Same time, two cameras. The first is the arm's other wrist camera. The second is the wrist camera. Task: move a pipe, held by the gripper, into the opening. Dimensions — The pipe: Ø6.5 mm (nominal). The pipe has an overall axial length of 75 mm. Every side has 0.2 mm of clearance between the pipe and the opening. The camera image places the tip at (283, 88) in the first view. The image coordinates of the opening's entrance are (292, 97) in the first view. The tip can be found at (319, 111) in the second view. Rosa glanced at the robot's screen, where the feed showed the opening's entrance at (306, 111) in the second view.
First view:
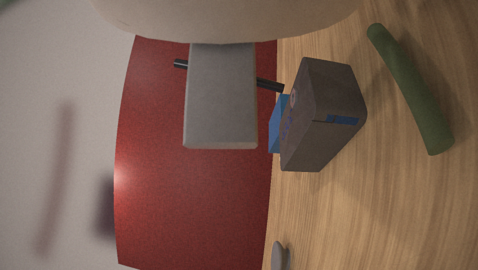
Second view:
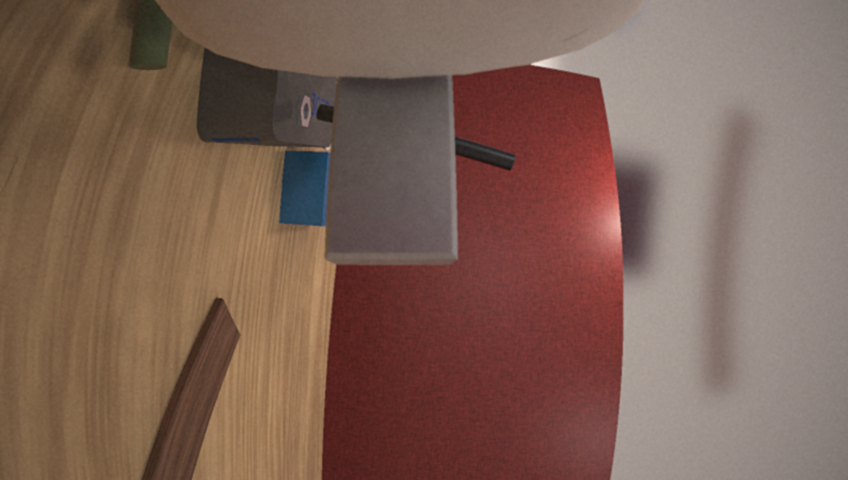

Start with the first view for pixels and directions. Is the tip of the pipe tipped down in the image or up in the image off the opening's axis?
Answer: down

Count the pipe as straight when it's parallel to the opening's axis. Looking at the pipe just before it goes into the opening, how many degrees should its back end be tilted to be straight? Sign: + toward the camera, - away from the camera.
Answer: +5°

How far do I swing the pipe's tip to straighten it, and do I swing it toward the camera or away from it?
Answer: 5°, away from the camera

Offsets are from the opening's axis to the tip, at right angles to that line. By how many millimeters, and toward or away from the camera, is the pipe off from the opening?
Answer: 4.4 mm toward the camera.

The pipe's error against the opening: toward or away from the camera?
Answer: Toward
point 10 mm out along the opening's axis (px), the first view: (278, 96)
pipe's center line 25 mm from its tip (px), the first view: (246, 78)
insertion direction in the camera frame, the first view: [1.00, 0.07, 0.01]
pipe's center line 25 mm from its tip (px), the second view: (381, 126)
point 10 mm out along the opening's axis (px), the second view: (329, 111)
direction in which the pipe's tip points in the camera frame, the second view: [-0.96, -0.27, 0.00]
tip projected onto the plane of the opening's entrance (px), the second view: (300, 111)
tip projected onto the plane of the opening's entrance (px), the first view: (295, 90)

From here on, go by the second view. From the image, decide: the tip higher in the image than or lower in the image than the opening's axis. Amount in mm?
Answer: 0.1 mm lower

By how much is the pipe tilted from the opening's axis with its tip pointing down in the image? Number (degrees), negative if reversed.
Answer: -11

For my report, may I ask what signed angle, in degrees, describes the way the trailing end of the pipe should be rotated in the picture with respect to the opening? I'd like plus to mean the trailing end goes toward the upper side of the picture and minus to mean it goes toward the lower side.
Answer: +11°
